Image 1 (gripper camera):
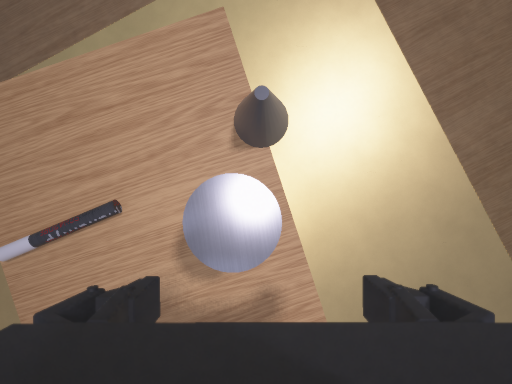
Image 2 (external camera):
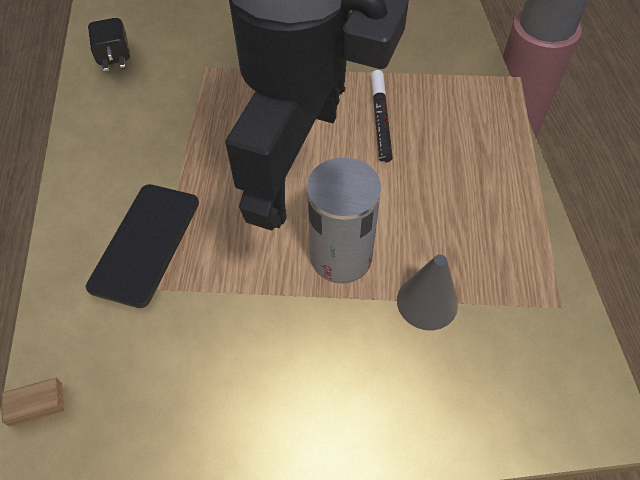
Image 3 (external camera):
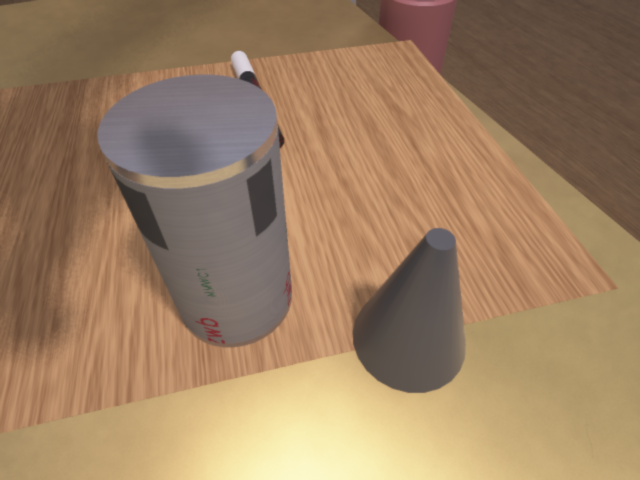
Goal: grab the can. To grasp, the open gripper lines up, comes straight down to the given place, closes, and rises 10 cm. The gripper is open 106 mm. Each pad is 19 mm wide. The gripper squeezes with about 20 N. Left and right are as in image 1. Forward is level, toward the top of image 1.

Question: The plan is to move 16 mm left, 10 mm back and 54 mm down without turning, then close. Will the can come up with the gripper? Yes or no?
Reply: No

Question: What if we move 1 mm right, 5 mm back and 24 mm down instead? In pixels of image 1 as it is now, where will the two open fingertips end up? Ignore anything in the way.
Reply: (176, 288) and (348, 288)

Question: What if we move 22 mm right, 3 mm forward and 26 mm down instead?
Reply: (211, 274) and (381, 273)

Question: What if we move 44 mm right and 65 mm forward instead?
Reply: (244, 172) and (449, 170)

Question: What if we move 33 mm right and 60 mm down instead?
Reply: (233, 264) and (374, 263)

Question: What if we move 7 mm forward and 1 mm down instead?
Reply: (161, 281) and (361, 281)
